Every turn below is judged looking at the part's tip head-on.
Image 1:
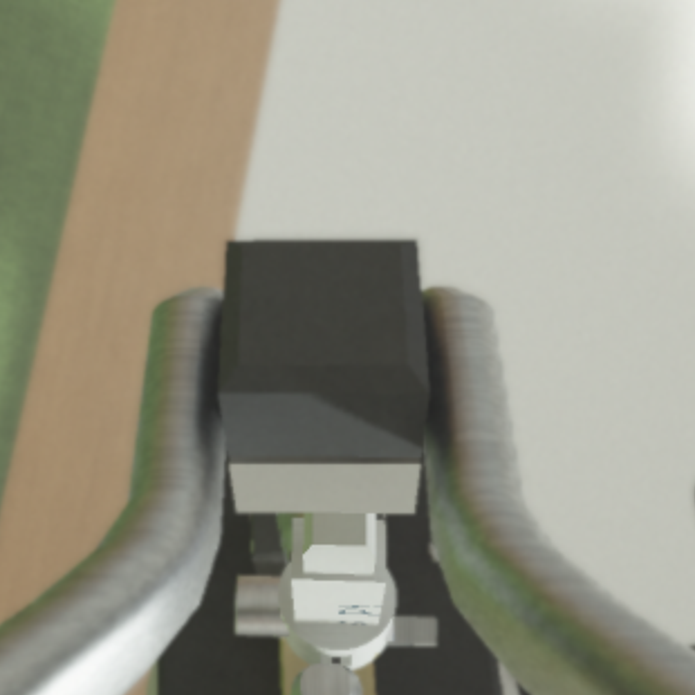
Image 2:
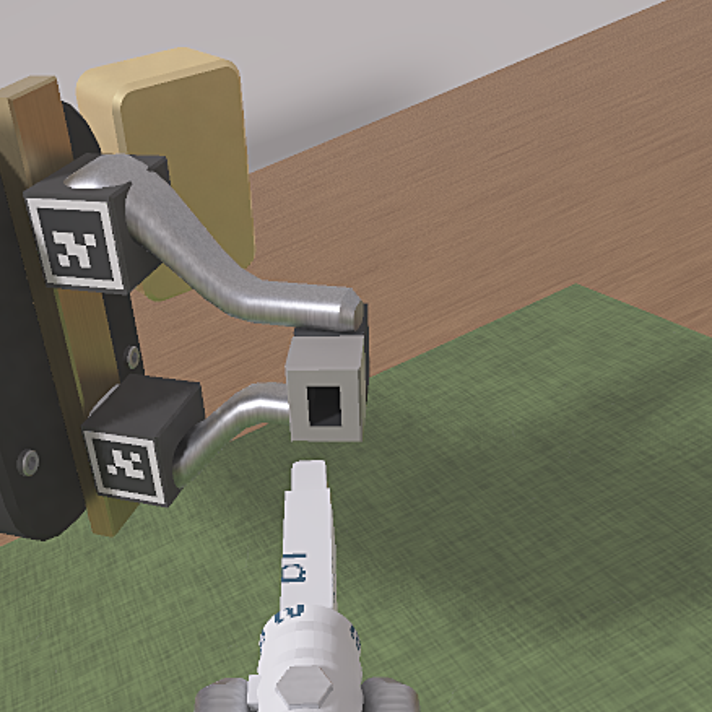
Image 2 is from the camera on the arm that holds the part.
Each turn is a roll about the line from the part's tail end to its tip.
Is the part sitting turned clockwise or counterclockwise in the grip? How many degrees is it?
clockwise, 5°

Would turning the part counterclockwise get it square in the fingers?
yes
